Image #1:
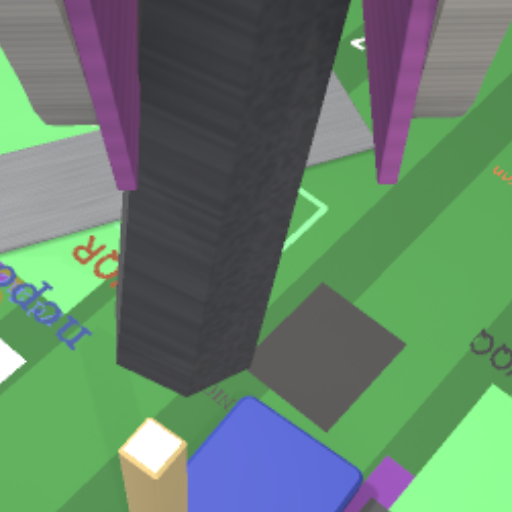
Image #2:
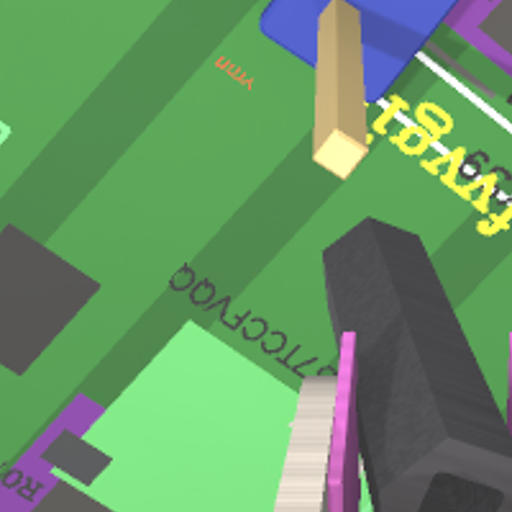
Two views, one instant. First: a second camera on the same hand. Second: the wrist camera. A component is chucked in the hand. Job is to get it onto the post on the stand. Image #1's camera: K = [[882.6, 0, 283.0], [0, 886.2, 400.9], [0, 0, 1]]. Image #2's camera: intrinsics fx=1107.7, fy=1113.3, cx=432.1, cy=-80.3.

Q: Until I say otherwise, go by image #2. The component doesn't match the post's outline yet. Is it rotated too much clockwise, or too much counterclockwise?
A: It's rotated too much counterclockwise.
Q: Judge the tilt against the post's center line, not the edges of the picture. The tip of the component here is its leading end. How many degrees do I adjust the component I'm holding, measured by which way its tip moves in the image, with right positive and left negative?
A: 6.4°
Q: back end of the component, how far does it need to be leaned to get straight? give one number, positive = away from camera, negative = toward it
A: +8.3°
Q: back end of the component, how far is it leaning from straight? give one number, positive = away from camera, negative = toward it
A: -8.3°
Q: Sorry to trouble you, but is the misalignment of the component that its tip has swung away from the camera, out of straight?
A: Yes
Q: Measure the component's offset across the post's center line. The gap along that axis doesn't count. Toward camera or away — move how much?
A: 1 mm toward the camera.
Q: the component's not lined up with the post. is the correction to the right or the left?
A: to the left
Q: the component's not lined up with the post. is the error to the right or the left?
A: to the right
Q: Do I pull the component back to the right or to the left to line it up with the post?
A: left
